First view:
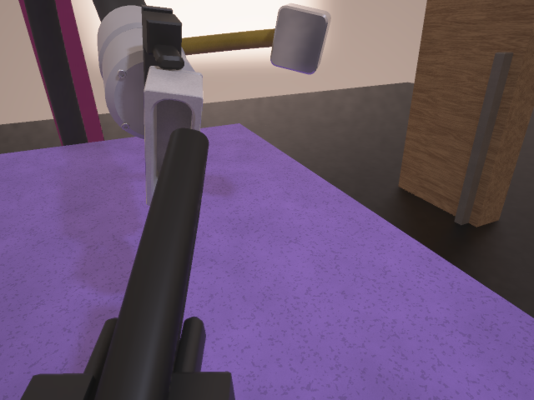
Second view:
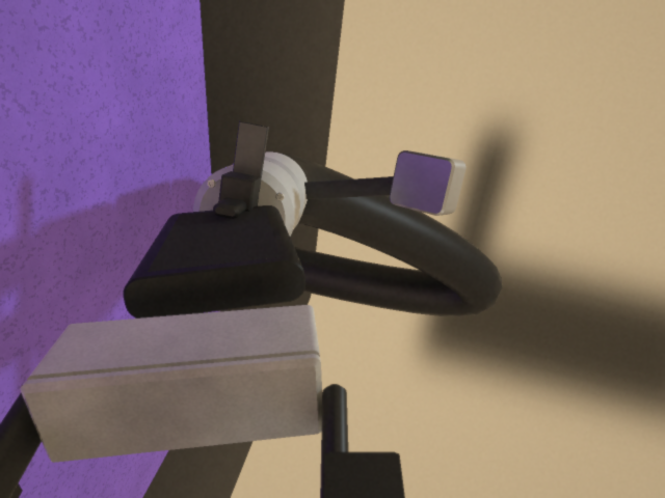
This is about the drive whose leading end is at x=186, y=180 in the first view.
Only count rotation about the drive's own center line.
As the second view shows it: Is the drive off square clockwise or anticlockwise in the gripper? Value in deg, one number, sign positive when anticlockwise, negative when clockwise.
+14.0
